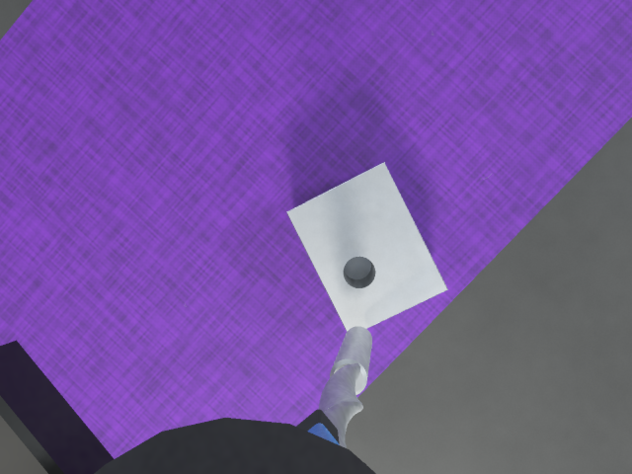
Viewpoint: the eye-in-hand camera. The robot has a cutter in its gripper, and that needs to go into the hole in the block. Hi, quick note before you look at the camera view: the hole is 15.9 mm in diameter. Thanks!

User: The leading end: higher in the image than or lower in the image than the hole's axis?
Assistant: lower

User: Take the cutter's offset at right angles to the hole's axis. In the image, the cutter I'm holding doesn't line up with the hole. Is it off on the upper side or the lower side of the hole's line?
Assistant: lower

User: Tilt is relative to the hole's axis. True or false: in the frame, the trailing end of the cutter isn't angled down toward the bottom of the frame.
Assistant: True

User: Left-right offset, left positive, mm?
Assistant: 0.8 mm

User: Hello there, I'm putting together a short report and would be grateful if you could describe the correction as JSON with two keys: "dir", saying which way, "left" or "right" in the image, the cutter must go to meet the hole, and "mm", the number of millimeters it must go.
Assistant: {"dir": "right", "mm": 0.8}

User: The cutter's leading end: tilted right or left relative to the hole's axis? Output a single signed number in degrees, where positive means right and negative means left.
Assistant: +6.3

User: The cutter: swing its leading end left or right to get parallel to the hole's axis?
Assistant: left
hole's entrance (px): [359, 272]
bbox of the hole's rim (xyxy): [343, 256, 375, 288]
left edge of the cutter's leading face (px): [347, 338]
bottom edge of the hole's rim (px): [359, 288]
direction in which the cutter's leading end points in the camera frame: [0.17, -0.01, 0.99]
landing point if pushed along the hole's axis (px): [357, 329]
